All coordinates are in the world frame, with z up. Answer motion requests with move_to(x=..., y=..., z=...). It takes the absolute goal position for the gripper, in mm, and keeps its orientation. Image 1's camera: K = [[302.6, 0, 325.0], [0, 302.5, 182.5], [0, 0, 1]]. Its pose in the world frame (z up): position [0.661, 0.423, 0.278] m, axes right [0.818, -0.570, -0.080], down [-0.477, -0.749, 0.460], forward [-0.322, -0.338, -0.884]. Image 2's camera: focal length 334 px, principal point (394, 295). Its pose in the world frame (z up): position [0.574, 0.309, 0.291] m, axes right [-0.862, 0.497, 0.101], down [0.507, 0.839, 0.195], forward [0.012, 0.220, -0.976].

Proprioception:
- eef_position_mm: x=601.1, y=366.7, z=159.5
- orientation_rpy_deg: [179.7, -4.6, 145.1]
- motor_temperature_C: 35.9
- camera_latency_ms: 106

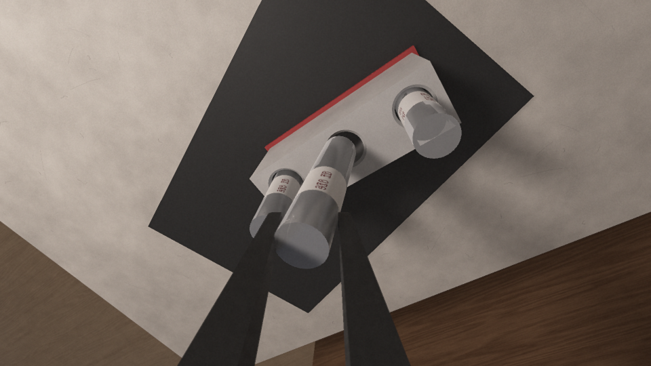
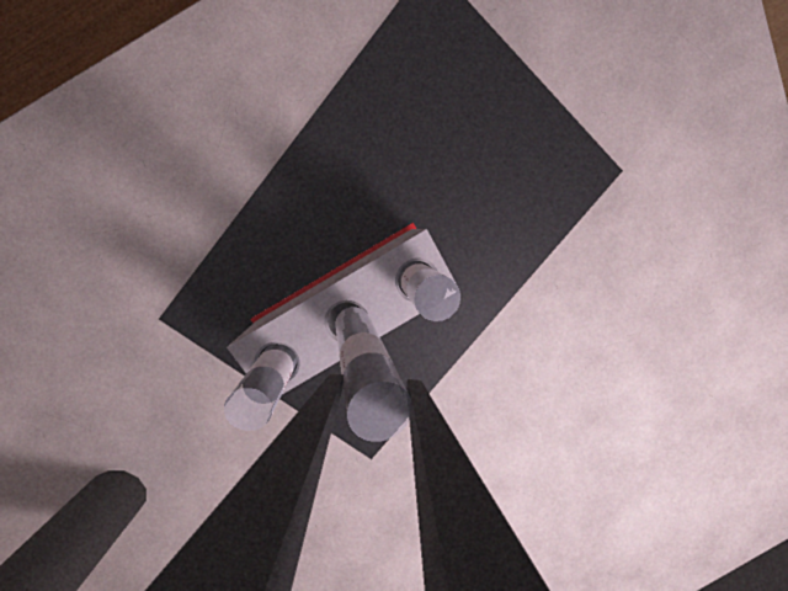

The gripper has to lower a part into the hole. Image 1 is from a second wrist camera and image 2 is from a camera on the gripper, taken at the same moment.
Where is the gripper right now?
x=601.1, y=366.7, z=159.5
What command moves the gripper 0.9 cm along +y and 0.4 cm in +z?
move_to(x=601.1, y=375.7, z=163.5)
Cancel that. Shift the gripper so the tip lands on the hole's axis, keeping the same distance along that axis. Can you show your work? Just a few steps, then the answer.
Now at x=601.1, y=366.7, z=159.5
Move by x=3.4, y=-2.5, z=0.0
x: 601.1 + 3.4 = 604.5
y: 366.7 - 2.5 = 364.2
z: 159.5 + 0.0 = 159.5
Answer: move_to(x=604.5, y=364.2, z=159.5)
